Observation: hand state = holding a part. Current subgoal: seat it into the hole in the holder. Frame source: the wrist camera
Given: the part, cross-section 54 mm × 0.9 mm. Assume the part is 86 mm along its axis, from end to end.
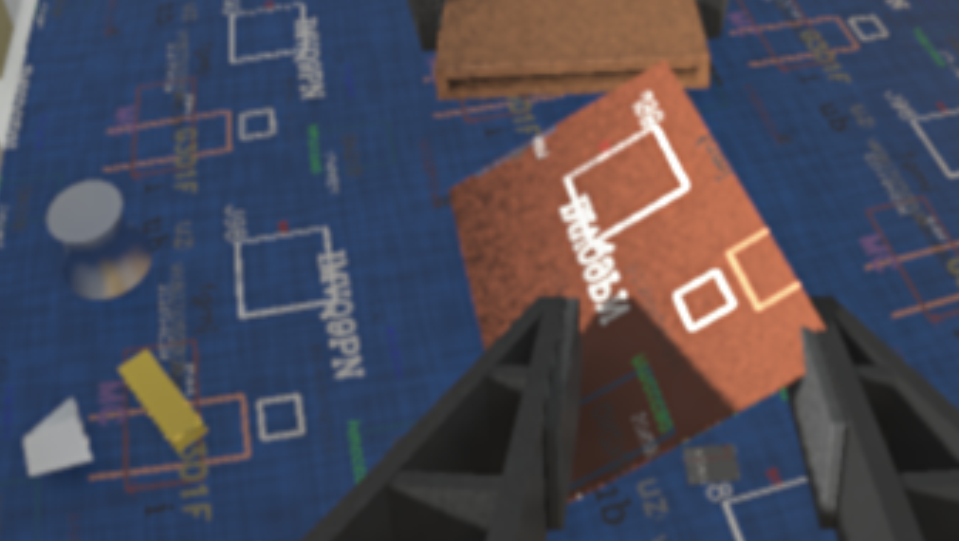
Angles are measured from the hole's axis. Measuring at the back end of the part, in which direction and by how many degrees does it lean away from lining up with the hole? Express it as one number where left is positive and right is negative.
-12°

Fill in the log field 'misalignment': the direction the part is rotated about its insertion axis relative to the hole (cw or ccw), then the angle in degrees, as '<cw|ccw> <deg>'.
ccw 27

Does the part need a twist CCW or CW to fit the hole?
It needs a 27° twist CW.

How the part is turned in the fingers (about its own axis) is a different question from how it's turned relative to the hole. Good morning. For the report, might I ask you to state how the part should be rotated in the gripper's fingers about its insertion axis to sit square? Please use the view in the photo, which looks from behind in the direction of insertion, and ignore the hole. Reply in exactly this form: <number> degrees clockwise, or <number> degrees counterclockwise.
27 degrees clockwise

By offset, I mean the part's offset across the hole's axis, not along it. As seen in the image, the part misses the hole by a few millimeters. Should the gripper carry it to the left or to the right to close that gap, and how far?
To the right, 4.0 mm

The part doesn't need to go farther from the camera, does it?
No, it doesn't.

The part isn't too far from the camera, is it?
Yes, it is.
